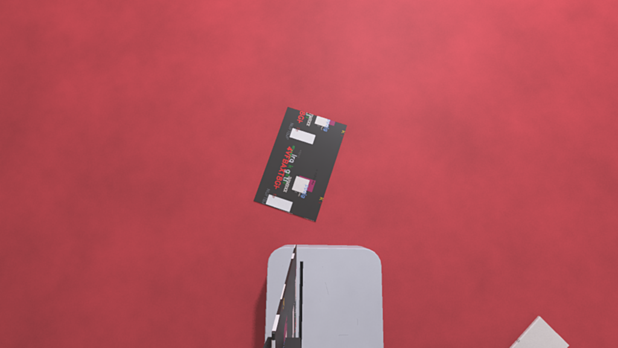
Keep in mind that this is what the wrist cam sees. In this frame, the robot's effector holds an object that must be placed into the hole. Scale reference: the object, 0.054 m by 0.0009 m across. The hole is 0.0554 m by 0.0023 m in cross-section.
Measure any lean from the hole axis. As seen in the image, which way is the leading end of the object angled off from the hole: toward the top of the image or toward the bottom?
top
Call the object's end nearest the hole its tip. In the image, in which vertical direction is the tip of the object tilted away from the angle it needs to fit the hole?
Up
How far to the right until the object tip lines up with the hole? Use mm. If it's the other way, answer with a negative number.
0.7
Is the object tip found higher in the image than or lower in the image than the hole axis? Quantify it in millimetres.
14.9 mm higher
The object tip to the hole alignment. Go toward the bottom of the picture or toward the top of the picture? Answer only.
down
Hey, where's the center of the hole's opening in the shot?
(300, 304)
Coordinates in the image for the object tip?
(295, 296)
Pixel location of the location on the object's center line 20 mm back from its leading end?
(292, 315)
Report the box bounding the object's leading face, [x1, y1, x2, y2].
[293, 247, 296, 346]
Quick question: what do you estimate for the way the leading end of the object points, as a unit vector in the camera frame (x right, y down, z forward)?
[0.02, -0.01, 1.00]
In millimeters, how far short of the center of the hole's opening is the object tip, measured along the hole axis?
Unclear from nearly end-on: probably 41 to 64 mm. A look from the side would help.
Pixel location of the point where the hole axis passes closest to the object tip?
(296, 328)
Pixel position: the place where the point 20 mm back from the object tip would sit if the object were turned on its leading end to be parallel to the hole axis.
(292, 306)
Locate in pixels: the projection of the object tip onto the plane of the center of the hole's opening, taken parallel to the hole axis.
(299, 281)
